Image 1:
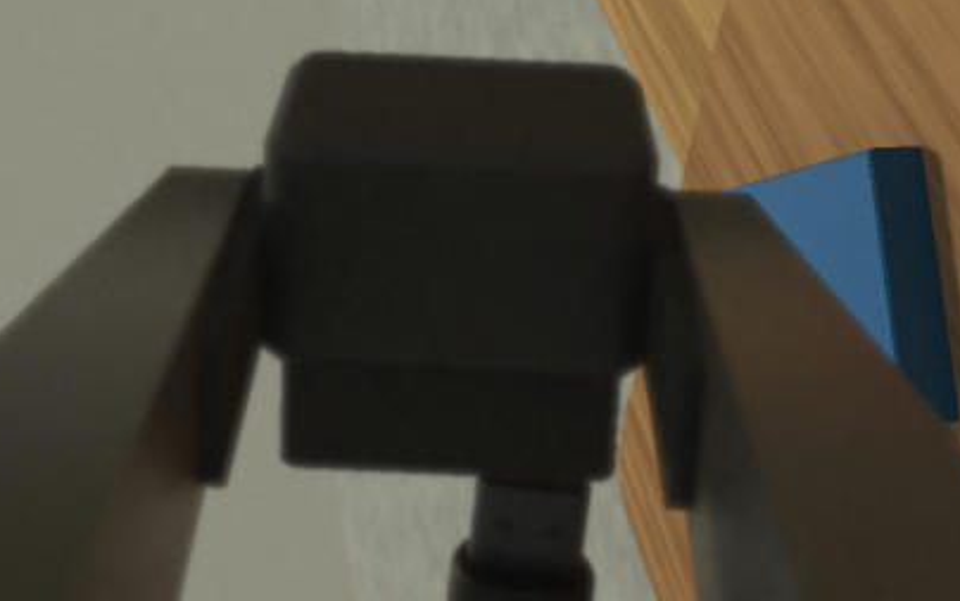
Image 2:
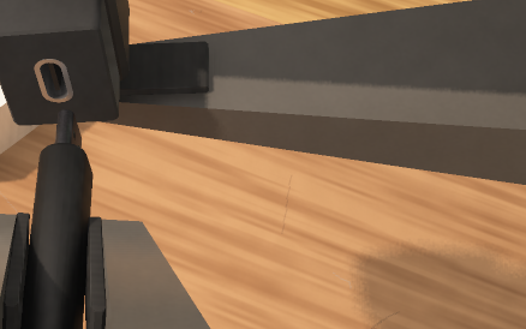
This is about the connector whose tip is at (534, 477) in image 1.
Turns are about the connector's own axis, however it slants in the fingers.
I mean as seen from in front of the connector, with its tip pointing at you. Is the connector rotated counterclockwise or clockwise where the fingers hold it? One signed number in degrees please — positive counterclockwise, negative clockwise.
-14
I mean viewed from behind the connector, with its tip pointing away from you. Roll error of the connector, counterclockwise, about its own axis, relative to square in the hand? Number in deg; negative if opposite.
14
